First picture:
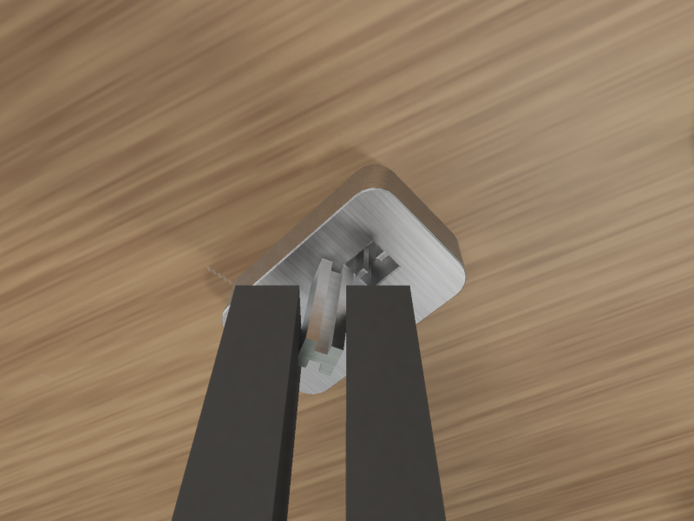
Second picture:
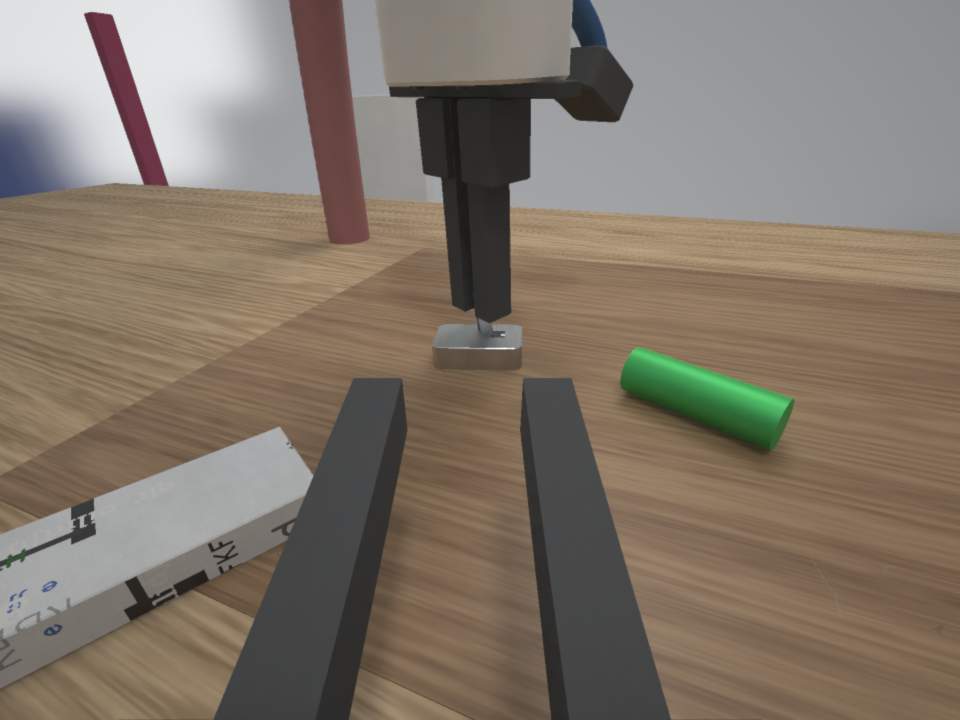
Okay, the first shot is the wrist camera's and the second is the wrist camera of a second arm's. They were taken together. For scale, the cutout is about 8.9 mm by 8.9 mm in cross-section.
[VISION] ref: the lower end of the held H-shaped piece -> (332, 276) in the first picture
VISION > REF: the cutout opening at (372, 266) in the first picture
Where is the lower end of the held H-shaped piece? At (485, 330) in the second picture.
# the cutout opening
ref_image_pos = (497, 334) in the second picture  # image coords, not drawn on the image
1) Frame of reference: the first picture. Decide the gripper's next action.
Swing the held H-shaped piece's back end 3° right and 7° toward the camera, pivoting on its tip. Twist it 25° clockwise, as seen from its back end. Shift the held H-shaped piece 9 mm right and 3 mm toward the camera. Then guide it straight in.
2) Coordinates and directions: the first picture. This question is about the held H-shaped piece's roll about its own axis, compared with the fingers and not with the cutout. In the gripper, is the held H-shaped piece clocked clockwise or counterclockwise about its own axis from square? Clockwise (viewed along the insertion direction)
clockwise
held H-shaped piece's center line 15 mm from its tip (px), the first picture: (325, 318)
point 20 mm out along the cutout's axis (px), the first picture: (372, 314)
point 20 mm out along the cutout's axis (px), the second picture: (497, 305)
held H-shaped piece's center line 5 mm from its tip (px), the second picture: (484, 323)
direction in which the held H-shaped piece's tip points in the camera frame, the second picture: [0.15, 0.85, 0.50]
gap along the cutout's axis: 1 mm
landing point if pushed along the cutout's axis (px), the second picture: (485, 331)
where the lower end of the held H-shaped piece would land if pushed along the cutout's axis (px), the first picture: (332, 274)
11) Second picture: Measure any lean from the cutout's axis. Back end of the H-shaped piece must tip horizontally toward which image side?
Right
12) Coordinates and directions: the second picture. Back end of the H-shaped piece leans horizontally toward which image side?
Left
